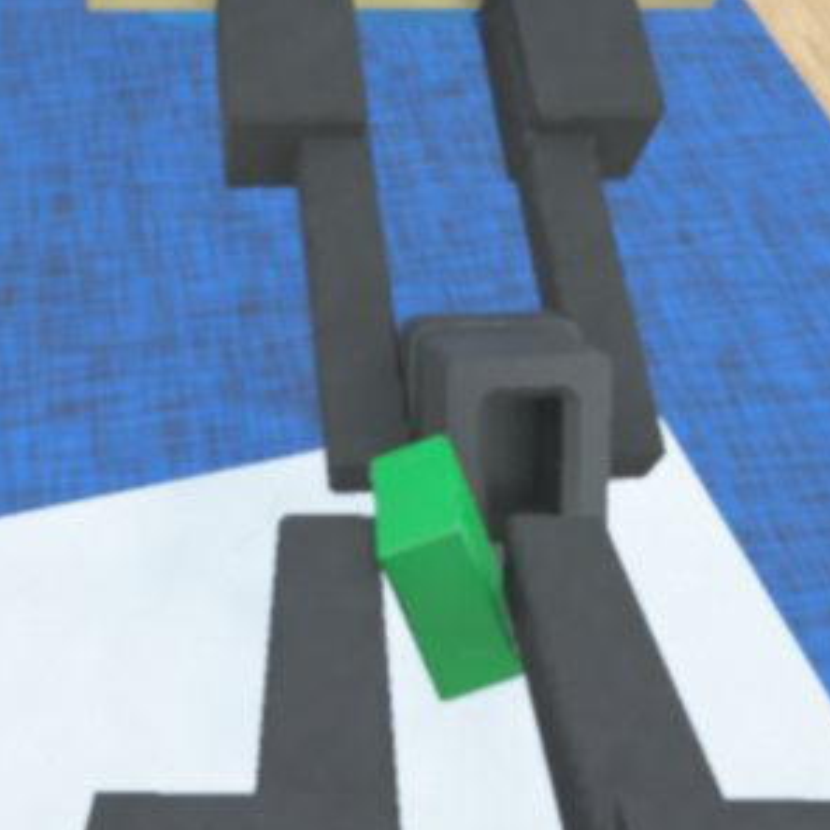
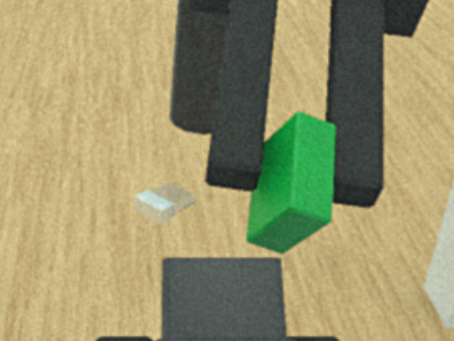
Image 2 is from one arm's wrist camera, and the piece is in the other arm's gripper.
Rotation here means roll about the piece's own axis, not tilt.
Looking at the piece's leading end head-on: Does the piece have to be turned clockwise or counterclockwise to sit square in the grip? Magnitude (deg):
counterclockwise, 22°
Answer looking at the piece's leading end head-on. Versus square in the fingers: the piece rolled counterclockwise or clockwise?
clockwise
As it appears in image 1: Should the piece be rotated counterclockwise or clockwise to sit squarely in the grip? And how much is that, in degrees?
clockwise, 22°
